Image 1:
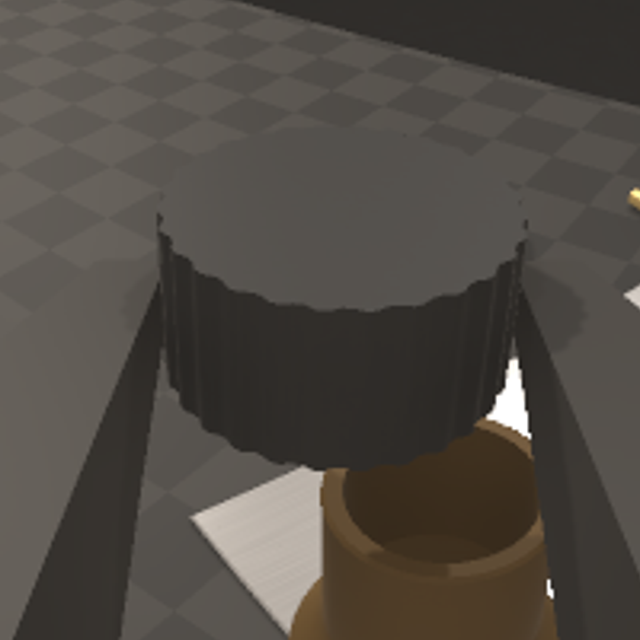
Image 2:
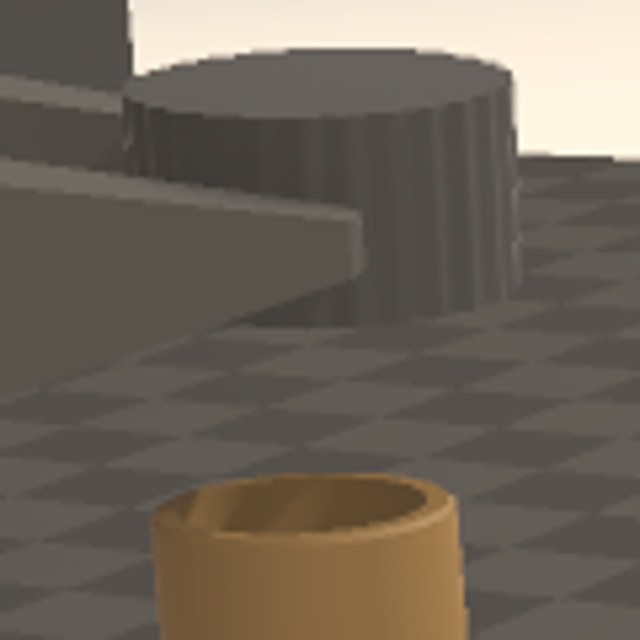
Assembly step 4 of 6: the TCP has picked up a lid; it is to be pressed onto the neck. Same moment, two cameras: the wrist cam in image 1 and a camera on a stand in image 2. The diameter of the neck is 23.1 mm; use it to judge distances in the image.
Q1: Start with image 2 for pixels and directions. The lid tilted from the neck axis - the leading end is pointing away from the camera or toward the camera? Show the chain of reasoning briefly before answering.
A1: If it were straight, the lid would be seen about 80° from end-on
It's seen about 78° from end-on
Its tail end leans 80 - 78 = 2° toward the camera, so its leading end points away from the camera
Answer: Away
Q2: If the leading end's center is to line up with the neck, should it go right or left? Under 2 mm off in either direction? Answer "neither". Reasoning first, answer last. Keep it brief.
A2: Leading end at (326, 285), neck at (301, 505)
Gap along the axis ≈ 14.6 mm
Pushed straight on, it lands at (342, 473)
Its miss has a component of 43.4 px right
Scale that way ≈ 13.18 px/mm
Offset = 43.4 / 13.18 = 3.3 mm
Answer: Left
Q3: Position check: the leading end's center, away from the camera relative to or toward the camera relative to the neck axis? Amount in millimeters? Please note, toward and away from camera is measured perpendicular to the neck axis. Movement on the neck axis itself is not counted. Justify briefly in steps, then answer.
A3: Image 2: leading end at (326, 285), neck at (301, 505)
Image 1: leading end at (336, 355), neck at (443, 488)
Let g be the gap along the axis, d the offset away from image 2's camera, and s the offset to the right in image 2
s ≈ 3.3 mm
In image 2 it looks 16.4 mm out along the axis: 0.98 g + 0.22 d = 16.4
In image 1 it looks -10.4 mm across the axis (right is positive): -0.99 d - 0.14 s = -10.4
Solving: g = 14.5 mm, d = 10.0 mm
Answer: 10.0 mm away
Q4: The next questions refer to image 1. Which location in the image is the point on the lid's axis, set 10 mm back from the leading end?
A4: (340, 263)
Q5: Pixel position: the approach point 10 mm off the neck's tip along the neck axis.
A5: (450, 415)
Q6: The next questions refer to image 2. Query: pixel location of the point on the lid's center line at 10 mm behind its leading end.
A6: (319, 156)
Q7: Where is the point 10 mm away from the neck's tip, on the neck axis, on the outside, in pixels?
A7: (290, 373)
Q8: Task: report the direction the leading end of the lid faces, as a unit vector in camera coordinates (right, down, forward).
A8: [0.06, 1.00, 0.07]
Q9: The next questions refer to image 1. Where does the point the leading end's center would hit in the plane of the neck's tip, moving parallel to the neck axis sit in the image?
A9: (336, 465)
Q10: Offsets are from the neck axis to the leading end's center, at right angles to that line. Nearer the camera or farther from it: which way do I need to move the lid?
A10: Nearer the camera.
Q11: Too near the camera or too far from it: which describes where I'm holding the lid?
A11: Too far from it.
